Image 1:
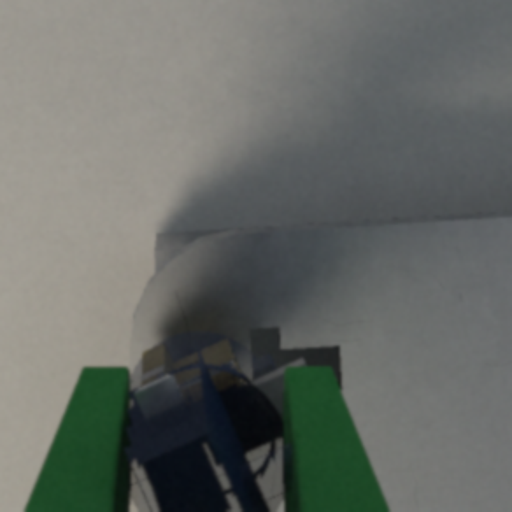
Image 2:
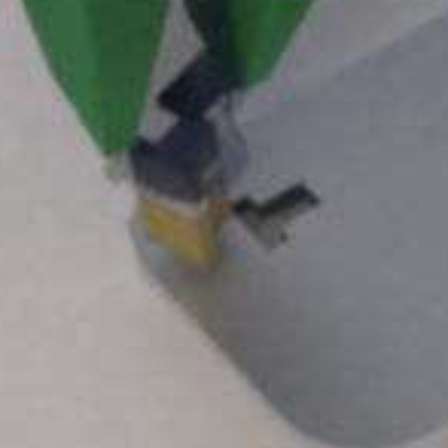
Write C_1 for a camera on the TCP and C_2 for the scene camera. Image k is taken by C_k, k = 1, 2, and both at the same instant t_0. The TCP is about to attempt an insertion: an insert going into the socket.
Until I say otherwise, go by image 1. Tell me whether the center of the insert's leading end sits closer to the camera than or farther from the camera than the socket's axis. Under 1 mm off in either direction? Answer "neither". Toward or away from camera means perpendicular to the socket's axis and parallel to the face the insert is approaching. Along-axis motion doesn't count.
Closer
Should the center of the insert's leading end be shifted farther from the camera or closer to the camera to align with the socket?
Farther
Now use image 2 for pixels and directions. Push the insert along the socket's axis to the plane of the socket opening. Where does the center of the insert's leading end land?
(201, 245)
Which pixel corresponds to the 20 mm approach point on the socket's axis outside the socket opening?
(257, 101)
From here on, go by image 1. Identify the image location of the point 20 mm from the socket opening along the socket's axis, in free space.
(312, 427)
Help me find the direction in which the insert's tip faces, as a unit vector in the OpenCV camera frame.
[-0.04, 0.00, 1.00]
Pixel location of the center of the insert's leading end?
(197, 371)
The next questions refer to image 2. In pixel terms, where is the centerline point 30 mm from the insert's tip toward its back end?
(164, 62)
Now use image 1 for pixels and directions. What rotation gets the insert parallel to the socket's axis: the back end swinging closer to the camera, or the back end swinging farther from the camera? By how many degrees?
0°
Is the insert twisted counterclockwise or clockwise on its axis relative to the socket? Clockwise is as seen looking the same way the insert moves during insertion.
Counterclockwise
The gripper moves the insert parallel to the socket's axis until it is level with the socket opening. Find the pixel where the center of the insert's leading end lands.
(196, 365)
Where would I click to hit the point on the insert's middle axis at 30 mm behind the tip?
(207, 467)
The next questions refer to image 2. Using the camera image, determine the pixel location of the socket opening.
(279, 210)
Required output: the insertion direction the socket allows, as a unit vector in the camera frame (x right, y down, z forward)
[0.01, 0.54, 0.84]
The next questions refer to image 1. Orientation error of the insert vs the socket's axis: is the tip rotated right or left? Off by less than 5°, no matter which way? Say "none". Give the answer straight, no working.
none
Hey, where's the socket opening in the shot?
(296, 370)
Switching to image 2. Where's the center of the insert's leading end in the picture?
(198, 233)
